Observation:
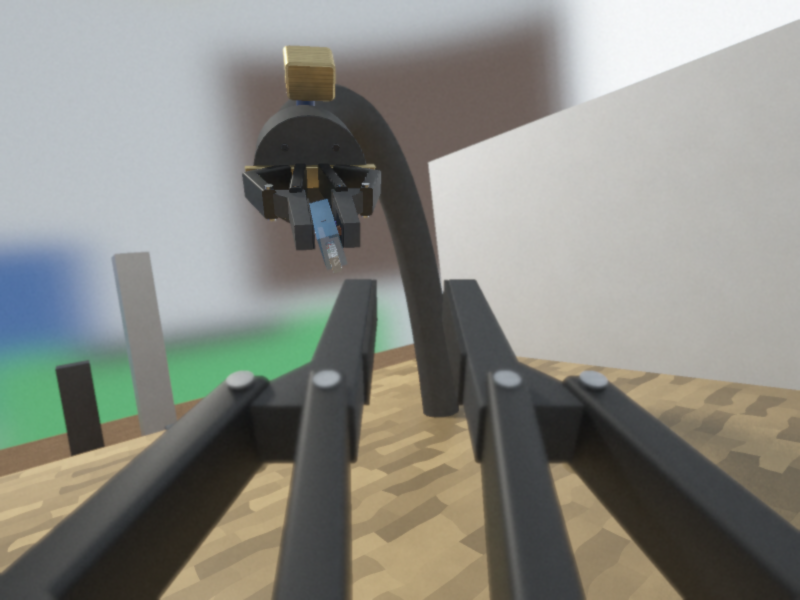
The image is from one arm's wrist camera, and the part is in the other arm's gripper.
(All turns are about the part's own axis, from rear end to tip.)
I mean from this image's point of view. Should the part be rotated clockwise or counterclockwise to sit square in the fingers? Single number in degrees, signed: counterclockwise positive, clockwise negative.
-15
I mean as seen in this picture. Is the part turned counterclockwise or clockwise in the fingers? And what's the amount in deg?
counterclockwise, 15 deg
